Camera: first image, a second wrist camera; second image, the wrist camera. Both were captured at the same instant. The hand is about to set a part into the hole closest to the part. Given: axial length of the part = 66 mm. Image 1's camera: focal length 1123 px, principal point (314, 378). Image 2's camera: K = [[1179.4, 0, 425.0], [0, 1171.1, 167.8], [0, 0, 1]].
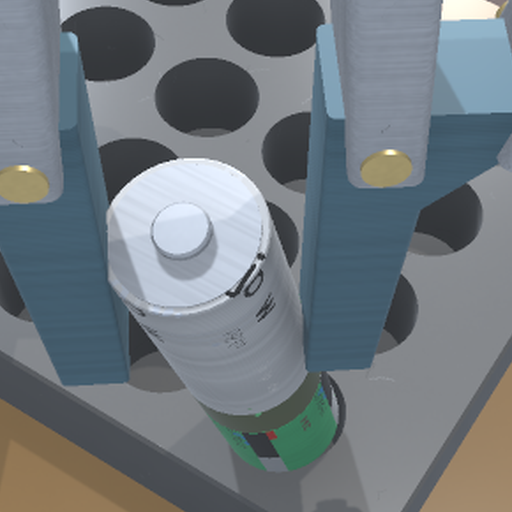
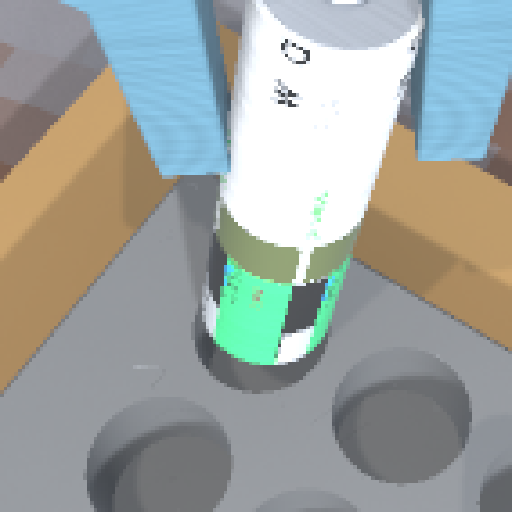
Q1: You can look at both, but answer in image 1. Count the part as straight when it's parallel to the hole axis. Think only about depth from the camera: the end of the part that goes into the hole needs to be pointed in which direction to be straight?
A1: Toward the camera
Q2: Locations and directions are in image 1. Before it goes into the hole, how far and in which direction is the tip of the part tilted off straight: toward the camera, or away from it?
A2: 9° away from the camera
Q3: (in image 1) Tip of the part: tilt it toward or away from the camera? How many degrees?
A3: Toward, 9°
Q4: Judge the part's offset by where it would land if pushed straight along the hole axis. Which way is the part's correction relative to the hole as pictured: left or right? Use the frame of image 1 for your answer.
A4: Right
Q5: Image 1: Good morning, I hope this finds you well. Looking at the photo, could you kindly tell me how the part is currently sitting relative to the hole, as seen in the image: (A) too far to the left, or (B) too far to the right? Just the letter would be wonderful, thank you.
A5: A
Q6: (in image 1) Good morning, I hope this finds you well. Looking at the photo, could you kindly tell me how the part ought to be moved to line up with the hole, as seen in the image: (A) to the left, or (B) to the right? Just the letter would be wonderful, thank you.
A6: B
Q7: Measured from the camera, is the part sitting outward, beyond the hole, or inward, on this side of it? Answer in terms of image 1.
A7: Inward
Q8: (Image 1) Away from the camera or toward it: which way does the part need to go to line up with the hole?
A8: away
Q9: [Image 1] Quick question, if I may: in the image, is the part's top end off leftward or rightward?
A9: It is off 10° leftward.
